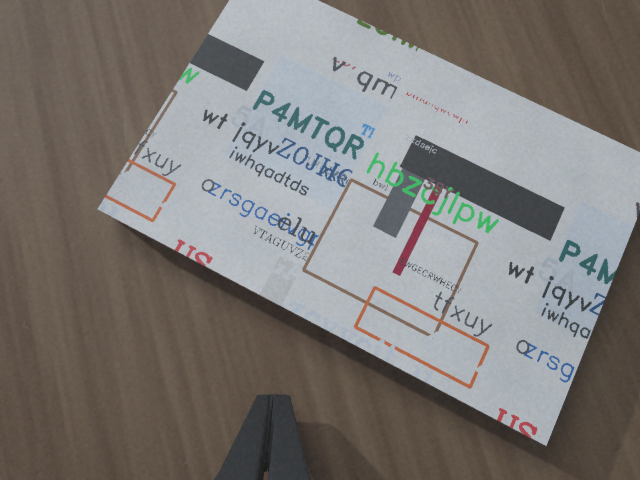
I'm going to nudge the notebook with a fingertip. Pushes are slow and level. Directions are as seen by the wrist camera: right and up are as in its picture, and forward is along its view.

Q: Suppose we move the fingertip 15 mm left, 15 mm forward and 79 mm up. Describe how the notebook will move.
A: It slides, and turns clockwise by about 30° (seen from above).
